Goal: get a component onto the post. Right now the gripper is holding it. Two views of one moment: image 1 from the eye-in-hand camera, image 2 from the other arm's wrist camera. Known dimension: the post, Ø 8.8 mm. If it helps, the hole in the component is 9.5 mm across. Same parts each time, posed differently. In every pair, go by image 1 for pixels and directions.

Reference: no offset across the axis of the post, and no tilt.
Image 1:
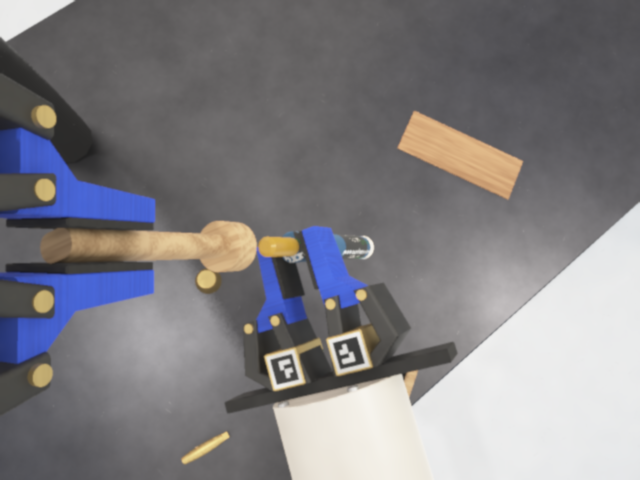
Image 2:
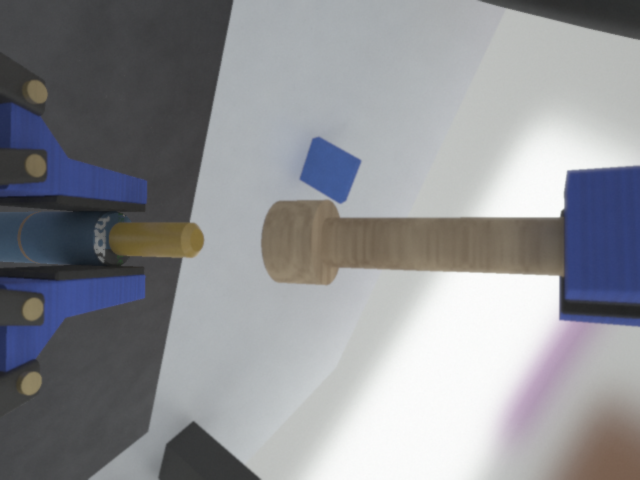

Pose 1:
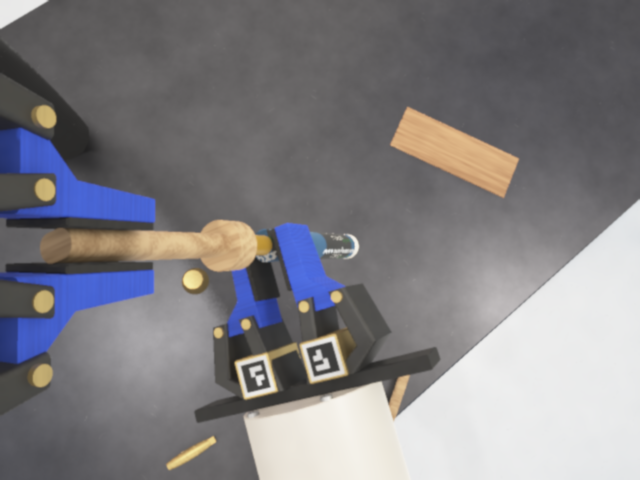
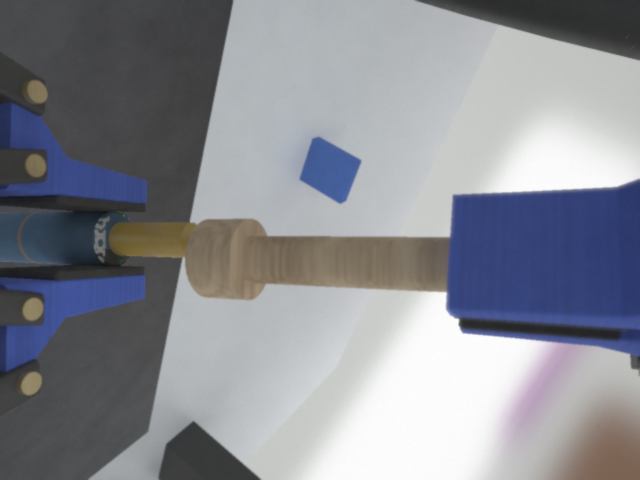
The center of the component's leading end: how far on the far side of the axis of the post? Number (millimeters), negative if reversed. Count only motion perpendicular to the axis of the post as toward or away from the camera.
-5
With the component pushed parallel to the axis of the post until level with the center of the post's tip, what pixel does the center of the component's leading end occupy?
(242, 245)
